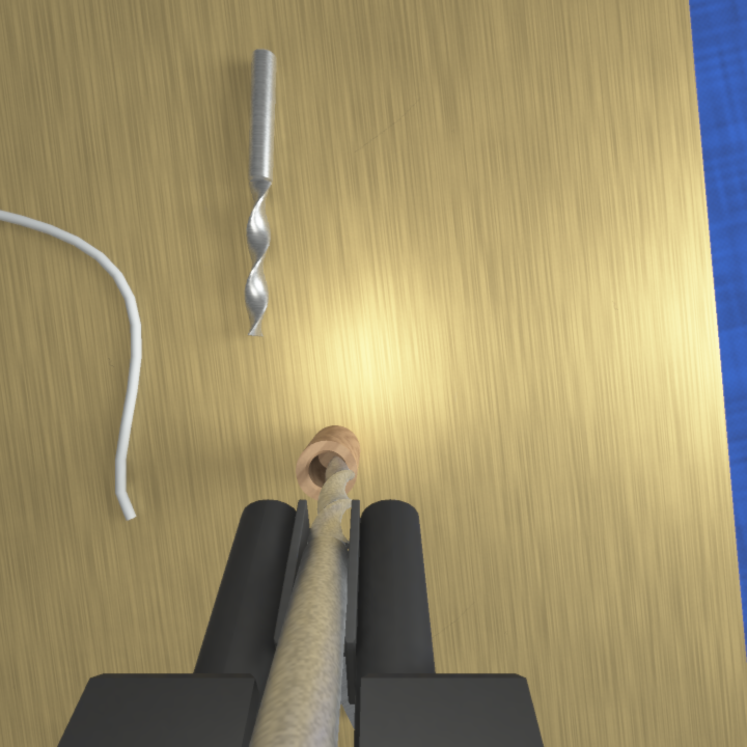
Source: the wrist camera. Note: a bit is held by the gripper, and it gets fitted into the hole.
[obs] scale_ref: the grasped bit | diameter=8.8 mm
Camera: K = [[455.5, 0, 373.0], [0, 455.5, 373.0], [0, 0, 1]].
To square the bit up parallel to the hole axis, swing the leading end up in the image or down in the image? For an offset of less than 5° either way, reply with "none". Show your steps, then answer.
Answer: Leading end at (341,468)
50 mm back along its center line: (328,542)
If it were straight, that would be at (323,528)
The difference has a component of 14.1 px down in the image
At about 4.94 px/mm, that's 14.1 / 4.94 = 2.9 mm
Its rear end leans asin(2.9 / 50) = 3° that way, so its leading end points up in the image
Final answer: none
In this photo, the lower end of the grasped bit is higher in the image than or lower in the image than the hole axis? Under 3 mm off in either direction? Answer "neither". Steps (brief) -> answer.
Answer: Leading end at (341,468), hole at (326,471)
Gap along the axis ≈ 0.4 mm
Pushed straight in, it lands at (341,467)
Its miss has a component of 3.5 px up in the image
Scale that way ≈ 3.2 px/mm
Offset = 3.5 / 3.2 = 1.1 mm
Final answer: neither
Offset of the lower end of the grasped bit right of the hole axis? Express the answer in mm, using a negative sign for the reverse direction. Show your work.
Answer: Leading end at (341,468), hole at (326,471)
Gap along the axis ≈ 0.4 mm
Pushed straight in, it lands at (341,467)
Its miss has a component of 14.9 px right
Scale that way ≈ 3.22 px/mm
Offset = 14.9 / 3.22 = 4.6 mm
Final answer: 4.6
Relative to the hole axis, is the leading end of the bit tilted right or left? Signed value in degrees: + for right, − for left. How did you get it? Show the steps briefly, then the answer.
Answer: Leading end at (341,468)
50 mm back along its center line: (328,542)
If it were straight, that would be at (323,528)
The difference has a component of 5.0 px right
At about 5.0 px/mm, that's 5.0 / 5.0 = 1.0 mm
Its rear end leans asin(1.0 / 50) = 1° that way, so its leading end points left
Final answer: -1
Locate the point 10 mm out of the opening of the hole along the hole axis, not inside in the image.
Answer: (322,479)
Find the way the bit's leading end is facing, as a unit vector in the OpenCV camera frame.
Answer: [-0.02, -0.09, 1.00]
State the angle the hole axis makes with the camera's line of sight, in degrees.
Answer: 15°
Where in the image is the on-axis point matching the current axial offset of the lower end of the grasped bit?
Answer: (326,471)
